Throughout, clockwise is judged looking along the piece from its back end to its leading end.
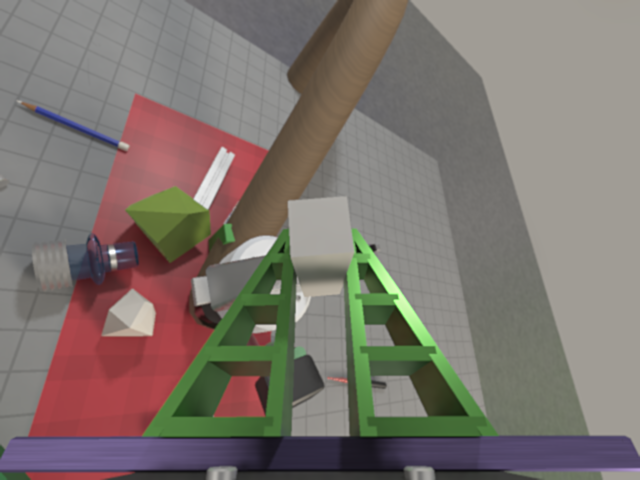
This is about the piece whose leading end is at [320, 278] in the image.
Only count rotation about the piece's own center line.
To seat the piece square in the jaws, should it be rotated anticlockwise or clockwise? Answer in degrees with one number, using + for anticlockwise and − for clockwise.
-5
